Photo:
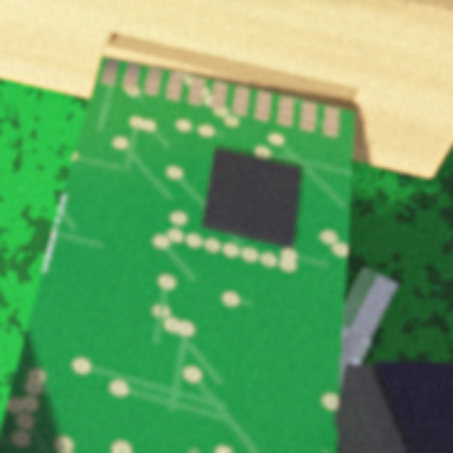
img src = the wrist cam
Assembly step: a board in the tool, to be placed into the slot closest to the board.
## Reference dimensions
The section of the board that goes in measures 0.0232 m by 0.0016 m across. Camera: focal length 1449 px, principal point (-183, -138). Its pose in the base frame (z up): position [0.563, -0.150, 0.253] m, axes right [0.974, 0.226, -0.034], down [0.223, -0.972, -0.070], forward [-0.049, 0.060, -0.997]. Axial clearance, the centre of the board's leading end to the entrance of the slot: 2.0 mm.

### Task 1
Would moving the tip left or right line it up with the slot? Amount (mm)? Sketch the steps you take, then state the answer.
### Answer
Tip at (224, 87), slot at (233, 72)
Gap along the axis ≈ 2.0 mm
Pushed straight in, it lands at (222, 73)
Its miss has a component of 10.2 px left
Scale that way ≈ 10.95 px/mm
Offset = 10.2 / 10.95 = 0.9 mm
Answer: right, 0.9 mm
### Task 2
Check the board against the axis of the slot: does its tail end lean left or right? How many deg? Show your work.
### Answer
Tip at (224, 87)
30 mm back along its center line: (182, 342)
If it were straight, that would be at (244, 358)
The difference has a component of 61.2 px left
At about 13.36 px/mm, that's 61.2 / 13.36 = 4.6 mm
Its tail end leans asin(4.6 / 30) = 9° that way, so its tip points right
Answer: left, 9°
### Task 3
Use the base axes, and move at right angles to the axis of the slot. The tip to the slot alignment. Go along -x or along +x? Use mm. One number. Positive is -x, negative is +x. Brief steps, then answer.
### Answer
Move right ≈ 0.9 mm, along [0.93, 0.28, 0.23]
Move to the far side ≈ -0.1 mm, along [0.36, -0.71, -0.60]
x: 0.9 × 0.93 + -0.1 × 0.36 = 0.8 mm
Answer: -0.8
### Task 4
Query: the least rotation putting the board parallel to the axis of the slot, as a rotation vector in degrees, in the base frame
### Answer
[-1, 7, 6]
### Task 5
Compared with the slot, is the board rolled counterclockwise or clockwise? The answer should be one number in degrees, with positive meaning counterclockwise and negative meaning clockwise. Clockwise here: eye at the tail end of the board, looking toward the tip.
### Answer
+9
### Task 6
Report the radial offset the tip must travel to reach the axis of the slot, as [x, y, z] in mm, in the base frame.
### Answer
[0.8, 0.3, 0.3]
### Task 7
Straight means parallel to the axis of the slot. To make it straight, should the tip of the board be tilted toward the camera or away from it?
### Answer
The tip should be tilted 3° toward the camera.
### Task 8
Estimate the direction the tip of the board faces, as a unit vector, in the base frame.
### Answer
[0.16, 0.65, -0.75]
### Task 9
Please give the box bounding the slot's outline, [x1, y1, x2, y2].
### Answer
[107, 36, 360, 108]
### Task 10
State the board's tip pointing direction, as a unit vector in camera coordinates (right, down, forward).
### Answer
[0.33, -0.54, 0.78]
